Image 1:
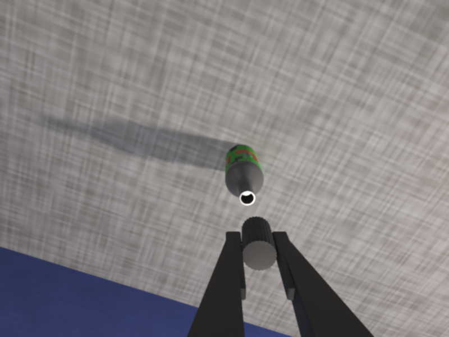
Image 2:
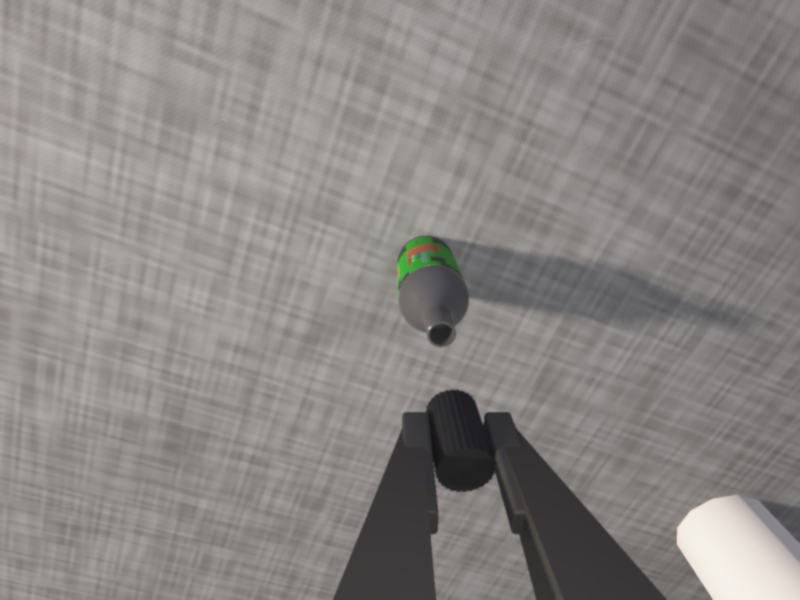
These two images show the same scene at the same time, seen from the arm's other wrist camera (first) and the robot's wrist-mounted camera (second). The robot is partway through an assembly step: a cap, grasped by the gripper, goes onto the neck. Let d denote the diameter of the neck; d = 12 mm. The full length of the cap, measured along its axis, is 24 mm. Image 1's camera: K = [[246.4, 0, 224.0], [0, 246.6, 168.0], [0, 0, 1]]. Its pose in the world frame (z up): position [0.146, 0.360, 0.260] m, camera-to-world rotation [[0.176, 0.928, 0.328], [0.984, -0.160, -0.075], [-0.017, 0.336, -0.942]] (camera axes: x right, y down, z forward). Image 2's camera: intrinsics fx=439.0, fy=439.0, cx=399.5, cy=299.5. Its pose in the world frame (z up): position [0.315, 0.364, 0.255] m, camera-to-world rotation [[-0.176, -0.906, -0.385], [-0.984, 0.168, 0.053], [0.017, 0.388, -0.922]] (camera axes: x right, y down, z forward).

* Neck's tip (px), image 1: (247, 198)
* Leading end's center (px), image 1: (255, 229)
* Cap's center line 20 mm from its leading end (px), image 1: (258, 250)
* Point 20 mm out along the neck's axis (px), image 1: (249, 211)
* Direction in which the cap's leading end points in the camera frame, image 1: [0.06, -0.27, 0.96]
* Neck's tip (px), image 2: (441, 334)
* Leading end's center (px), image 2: (451, 409)
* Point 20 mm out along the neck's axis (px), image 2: (447, 359)
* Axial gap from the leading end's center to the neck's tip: 45 mm
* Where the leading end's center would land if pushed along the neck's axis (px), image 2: (437, 341)
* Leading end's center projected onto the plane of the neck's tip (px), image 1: (249, 194)
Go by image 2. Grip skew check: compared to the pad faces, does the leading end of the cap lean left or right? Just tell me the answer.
Left
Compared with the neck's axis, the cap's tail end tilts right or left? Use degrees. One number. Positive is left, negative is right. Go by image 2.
-1
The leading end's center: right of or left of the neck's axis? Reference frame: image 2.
Left
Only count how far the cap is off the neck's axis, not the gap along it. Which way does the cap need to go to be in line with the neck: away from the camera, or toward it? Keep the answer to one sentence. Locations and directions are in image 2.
It needs to go toward the camera.
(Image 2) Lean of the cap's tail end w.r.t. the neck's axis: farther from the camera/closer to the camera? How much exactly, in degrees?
Farther, 4 deg
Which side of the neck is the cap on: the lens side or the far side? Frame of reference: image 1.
the lens side
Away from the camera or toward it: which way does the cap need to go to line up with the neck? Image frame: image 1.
away
